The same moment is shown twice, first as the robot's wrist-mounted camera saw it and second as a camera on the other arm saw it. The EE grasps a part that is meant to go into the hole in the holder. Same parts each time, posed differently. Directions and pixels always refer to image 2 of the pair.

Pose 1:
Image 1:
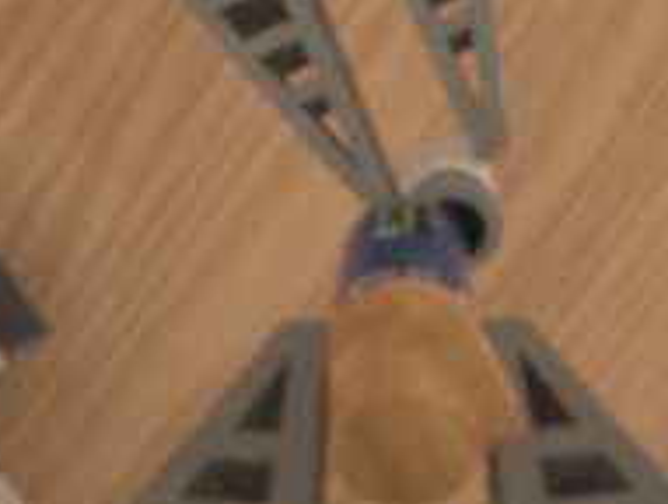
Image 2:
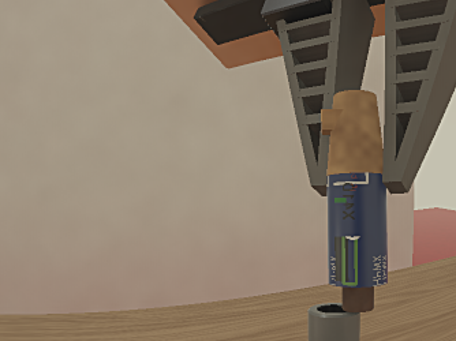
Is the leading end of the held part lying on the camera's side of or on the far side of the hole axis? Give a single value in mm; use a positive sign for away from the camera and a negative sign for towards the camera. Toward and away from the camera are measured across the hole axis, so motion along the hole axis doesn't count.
-1.2
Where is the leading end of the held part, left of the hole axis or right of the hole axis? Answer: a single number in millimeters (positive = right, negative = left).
4.3
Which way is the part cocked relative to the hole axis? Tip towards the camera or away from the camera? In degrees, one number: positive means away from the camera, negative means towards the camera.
-2
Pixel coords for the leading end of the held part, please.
[358, 309]
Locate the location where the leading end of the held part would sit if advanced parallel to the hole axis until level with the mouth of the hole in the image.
[358, 310]
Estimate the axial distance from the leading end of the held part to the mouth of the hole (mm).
0.2 mm

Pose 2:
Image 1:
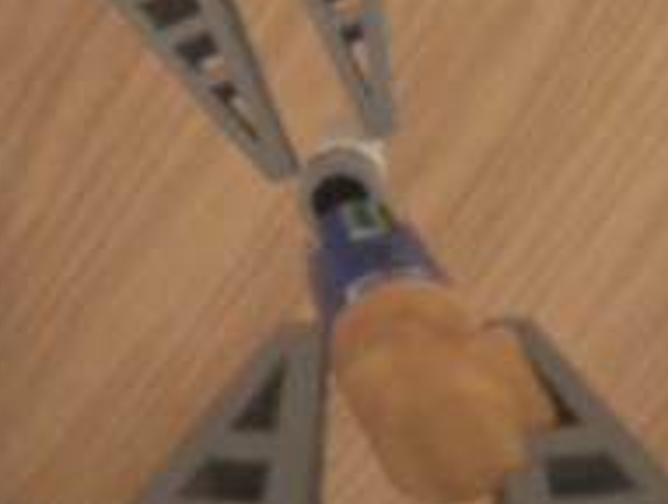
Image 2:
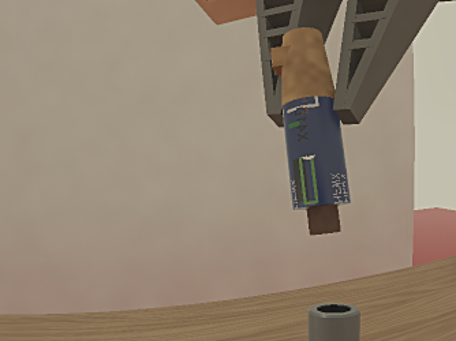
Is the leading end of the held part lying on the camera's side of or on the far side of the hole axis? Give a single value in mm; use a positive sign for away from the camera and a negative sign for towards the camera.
0.2
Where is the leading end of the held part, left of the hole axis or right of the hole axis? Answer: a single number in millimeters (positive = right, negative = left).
-1.5
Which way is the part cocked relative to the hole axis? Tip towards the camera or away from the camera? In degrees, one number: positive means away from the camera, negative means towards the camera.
-3
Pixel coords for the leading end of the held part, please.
[325, 233]
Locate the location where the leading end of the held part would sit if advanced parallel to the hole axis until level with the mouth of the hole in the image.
[325, 308]
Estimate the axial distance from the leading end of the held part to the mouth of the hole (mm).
13.7 mm
